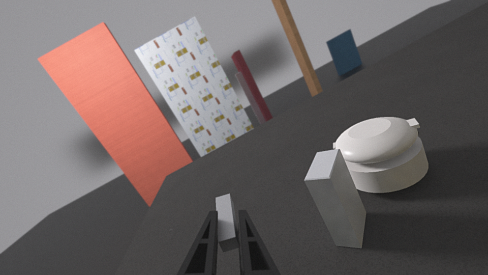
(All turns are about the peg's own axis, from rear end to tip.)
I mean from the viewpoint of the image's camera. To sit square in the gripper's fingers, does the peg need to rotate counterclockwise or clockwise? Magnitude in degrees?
16° clockwise

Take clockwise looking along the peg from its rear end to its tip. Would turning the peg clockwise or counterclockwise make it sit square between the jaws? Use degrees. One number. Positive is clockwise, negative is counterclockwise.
16
